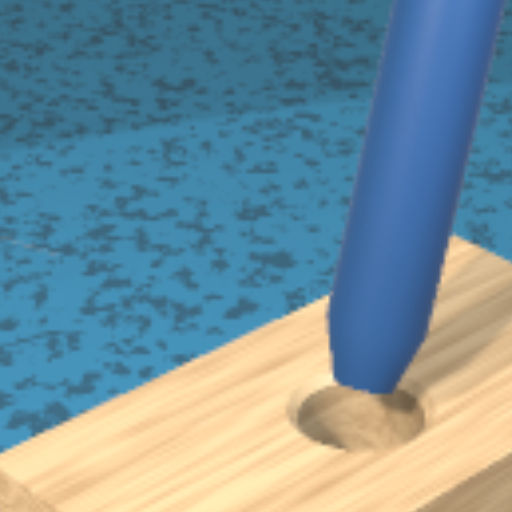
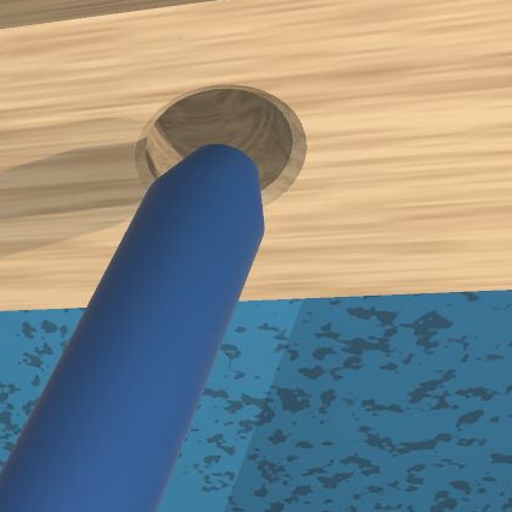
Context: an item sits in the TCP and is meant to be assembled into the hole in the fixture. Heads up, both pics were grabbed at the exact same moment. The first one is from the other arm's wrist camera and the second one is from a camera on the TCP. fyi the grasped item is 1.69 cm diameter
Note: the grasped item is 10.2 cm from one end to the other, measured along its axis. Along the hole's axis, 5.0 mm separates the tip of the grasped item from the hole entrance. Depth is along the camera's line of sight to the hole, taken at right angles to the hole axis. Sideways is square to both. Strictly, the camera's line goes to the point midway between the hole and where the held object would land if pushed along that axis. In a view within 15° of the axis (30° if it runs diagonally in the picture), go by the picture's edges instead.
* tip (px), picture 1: (363, 384)
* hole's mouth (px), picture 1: (361, 407)
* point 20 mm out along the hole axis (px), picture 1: (361, 304)
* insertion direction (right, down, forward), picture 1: [-0.01, 0.75, 0.66]
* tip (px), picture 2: (223, 171)
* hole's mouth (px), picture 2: (218, 155)
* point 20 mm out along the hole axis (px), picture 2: (235, 237)
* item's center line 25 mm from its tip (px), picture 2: (168, 290)
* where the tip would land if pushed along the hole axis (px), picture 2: (219, 152)
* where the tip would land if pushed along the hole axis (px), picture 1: (363, 409)

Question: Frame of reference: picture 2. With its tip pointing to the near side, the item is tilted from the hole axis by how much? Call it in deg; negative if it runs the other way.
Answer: 2

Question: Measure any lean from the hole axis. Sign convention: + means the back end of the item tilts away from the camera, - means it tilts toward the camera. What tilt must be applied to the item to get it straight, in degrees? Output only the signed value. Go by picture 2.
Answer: -2

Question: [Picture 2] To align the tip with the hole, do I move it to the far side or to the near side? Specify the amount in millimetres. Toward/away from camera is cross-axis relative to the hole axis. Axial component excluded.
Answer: far side, 0.5 mm

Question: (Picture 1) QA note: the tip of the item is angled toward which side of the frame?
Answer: Left
